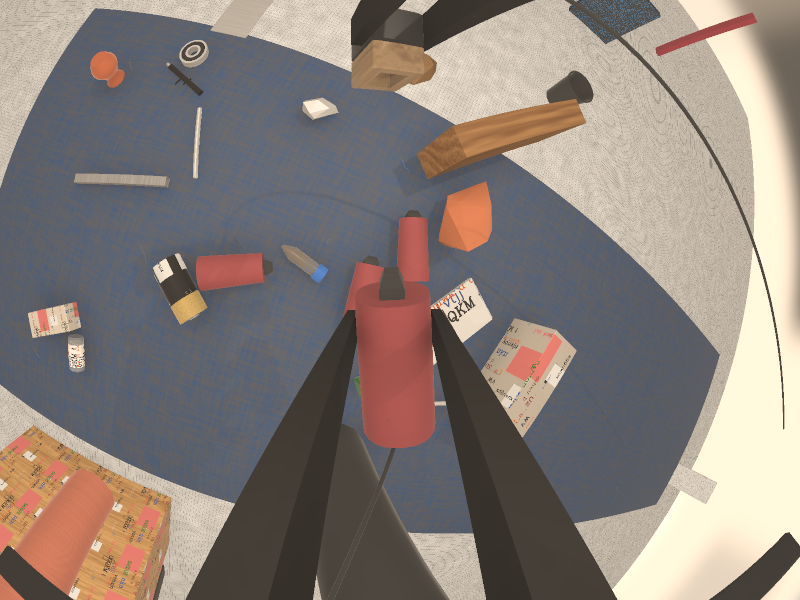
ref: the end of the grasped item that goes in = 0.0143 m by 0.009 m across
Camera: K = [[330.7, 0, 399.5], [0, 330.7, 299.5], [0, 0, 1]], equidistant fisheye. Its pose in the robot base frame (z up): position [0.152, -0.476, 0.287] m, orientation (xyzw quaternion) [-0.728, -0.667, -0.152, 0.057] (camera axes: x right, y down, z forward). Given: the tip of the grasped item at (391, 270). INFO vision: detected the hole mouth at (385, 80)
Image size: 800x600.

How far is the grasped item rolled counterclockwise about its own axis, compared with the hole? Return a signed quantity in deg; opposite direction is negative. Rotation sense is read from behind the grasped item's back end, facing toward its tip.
24

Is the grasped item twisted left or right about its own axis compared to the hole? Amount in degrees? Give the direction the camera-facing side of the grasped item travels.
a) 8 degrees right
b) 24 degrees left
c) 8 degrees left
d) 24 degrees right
b

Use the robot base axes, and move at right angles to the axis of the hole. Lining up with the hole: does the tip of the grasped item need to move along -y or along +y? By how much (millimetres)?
-y, 1.9 mm

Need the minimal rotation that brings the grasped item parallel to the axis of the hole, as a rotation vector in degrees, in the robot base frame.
[0, -2, -2]

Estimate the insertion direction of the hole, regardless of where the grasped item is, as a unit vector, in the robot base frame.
[-0.98, -0.01, 0.19]

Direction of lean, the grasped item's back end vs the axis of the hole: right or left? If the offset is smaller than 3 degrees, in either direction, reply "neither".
neither

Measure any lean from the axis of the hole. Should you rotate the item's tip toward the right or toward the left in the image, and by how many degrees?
Toward the right, 2°

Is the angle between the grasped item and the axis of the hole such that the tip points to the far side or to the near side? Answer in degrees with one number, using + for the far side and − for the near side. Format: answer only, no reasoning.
-3

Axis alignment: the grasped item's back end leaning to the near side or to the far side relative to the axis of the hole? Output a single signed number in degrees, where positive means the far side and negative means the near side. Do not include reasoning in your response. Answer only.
3

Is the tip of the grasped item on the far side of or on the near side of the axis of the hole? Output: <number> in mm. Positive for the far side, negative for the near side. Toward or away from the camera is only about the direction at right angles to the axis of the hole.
4.6

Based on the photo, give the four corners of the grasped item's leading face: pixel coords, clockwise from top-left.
(384, 267), (398, 266), (398, 273), (383, 274)

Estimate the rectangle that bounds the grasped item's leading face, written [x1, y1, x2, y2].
[383, 266, 398, 274]

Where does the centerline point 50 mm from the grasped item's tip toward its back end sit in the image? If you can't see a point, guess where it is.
(397, 384)

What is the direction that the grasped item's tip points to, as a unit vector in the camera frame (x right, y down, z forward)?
[-0.04, -0.93, -0.37]

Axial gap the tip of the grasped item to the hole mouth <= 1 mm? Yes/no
No

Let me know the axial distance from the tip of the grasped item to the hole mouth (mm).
66.7 mm

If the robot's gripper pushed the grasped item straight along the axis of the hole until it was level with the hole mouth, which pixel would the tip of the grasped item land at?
(387, 84)

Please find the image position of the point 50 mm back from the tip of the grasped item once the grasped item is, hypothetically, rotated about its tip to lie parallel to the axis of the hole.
(394, 387)

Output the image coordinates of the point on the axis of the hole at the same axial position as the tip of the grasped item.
(389, 273)
